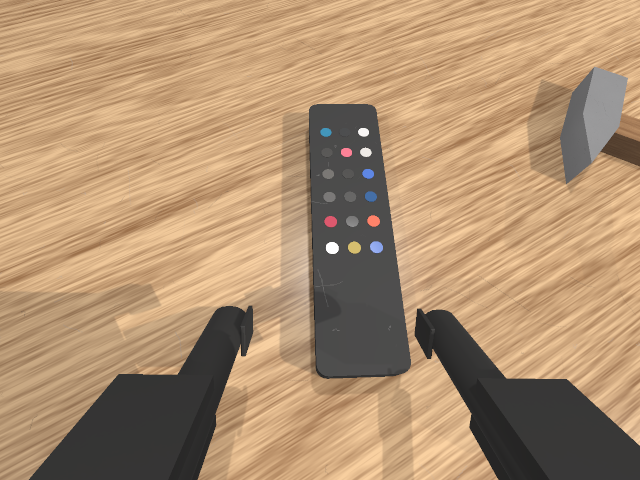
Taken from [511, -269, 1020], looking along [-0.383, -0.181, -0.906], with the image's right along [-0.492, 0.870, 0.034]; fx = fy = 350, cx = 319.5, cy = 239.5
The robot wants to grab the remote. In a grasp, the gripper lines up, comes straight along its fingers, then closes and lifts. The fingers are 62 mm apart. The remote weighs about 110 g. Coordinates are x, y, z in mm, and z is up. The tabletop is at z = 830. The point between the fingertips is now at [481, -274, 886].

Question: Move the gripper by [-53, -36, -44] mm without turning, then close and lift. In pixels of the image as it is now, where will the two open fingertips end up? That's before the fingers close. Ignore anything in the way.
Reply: [263, 223] and [371, 226]

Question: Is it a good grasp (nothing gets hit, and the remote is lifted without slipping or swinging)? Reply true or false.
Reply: false
